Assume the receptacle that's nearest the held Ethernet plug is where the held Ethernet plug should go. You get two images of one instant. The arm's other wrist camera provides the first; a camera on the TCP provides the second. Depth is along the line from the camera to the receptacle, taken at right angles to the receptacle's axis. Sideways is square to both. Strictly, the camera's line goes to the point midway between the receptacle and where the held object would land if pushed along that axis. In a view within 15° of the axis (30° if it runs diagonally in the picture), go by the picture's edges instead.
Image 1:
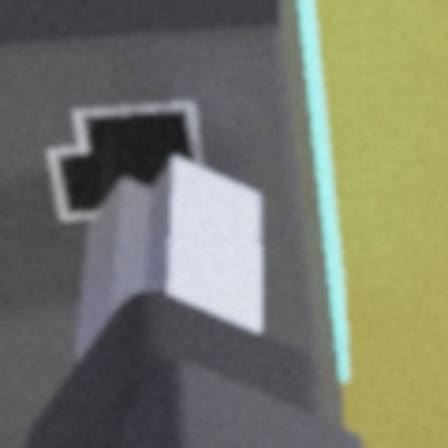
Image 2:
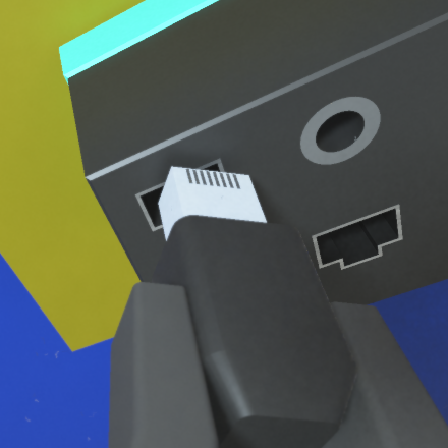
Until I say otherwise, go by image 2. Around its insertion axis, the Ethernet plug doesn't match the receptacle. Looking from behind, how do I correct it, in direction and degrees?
Counter-clockwise by 35°
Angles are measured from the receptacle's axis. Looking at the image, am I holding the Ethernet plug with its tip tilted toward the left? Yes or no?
No
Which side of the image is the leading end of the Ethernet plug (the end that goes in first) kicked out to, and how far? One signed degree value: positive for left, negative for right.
-3°
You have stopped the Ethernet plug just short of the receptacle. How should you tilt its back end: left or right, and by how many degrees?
Right, 3°
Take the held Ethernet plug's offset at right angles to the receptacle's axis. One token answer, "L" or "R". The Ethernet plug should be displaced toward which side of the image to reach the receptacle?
L
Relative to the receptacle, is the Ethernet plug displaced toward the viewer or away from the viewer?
Toward the viewer
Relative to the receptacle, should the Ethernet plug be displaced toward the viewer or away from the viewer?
Away from the viewer
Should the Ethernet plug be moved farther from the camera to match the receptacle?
Yes
